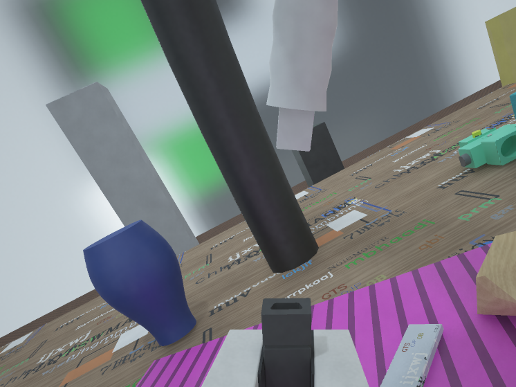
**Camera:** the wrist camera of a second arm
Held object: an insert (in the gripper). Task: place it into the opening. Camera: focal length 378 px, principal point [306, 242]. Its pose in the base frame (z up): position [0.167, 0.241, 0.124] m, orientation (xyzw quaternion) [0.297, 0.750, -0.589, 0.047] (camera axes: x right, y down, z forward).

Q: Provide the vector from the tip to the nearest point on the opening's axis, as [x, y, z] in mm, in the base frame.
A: [1.0, -1.3, 0.7]
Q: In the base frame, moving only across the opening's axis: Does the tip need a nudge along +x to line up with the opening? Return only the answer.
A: Yes
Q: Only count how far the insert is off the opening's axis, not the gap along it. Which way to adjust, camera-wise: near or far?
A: Far.
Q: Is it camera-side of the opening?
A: Yes.
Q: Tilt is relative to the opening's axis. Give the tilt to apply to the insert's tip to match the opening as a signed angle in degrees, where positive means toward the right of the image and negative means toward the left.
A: +6°
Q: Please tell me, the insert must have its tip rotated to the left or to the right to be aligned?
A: To the right.
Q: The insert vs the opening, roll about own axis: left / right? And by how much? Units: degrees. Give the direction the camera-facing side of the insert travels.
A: 8° right
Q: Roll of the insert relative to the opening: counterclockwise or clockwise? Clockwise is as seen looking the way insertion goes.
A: Counterclockwise
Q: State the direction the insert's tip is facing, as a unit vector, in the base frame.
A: [0.43, -0.30, -0.85]
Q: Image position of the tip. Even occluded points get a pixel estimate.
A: [292, 149]
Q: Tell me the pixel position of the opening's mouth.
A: [286, 306]
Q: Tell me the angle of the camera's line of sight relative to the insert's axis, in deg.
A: 79
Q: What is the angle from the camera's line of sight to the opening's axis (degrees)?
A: 56
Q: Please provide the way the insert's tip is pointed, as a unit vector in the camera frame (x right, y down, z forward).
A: [-0.11, 0.91, 0.41]
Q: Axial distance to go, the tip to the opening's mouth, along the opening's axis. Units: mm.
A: 29.9 mm
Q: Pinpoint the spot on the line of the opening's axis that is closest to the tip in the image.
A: [282, 148]
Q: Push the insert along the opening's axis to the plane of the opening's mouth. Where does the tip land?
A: [294, 308]
